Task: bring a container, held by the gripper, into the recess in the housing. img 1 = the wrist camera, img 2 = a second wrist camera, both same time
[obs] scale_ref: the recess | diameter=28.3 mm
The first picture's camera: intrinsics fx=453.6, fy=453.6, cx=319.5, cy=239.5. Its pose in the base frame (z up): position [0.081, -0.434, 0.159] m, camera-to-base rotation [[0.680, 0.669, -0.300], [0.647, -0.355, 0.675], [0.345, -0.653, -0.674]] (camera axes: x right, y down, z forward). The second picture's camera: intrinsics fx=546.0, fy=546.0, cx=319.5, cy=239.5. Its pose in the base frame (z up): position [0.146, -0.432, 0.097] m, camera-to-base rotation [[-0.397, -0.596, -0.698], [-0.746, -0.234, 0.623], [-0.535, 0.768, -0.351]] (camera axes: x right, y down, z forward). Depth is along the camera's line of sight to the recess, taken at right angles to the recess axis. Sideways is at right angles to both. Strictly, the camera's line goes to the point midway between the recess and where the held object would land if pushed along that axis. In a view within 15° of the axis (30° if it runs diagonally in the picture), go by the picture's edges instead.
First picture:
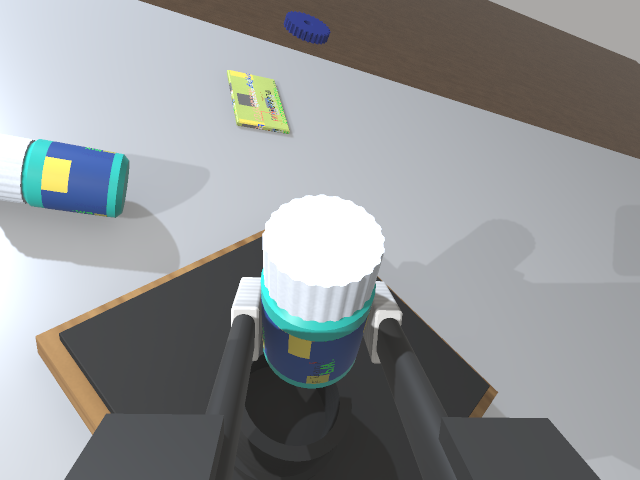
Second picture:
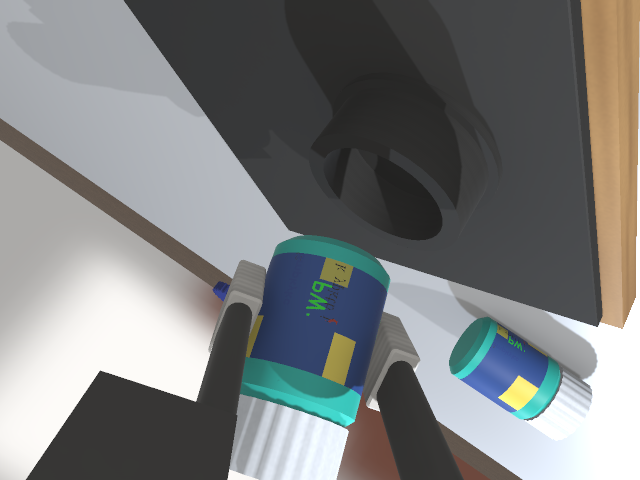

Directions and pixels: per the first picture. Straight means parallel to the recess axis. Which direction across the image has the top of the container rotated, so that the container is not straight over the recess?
Left

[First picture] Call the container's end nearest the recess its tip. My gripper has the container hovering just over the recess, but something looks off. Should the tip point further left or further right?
Further left.

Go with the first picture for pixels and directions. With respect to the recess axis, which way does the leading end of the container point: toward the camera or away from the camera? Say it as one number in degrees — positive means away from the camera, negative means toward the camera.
11

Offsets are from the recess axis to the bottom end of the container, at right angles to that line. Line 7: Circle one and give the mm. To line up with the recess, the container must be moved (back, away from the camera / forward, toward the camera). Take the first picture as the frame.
Forward, toward the camera, 5.8 mm

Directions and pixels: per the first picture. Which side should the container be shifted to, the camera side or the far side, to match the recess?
The camera side, 5.8 mm.
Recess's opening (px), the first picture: (292,393)
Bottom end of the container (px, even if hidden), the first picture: (310,346)
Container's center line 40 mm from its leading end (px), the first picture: (322,251)
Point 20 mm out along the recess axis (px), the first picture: (317,359)
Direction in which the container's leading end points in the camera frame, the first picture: [-0.08, 0.65, 0.75]
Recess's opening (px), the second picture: (380,197)
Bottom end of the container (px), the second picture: (334,258)
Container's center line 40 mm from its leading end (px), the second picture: (275,454)
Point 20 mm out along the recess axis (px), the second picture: (329,272)
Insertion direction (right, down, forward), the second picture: [0.53, -0.77, 0.35]
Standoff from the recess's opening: 1.46 cm
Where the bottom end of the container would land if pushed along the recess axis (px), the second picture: (369,206)
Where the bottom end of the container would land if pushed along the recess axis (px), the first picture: (293,371)

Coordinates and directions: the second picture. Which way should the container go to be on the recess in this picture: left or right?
right

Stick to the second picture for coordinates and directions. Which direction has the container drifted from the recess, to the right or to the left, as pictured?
It has drifted to the left.
